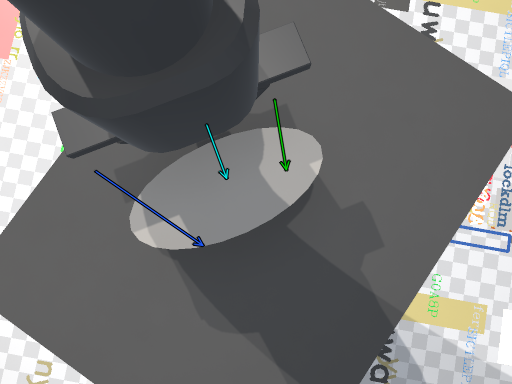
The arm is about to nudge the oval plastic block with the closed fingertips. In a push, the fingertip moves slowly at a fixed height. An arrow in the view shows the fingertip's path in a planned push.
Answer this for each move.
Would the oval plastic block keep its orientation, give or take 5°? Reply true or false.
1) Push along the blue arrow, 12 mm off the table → false
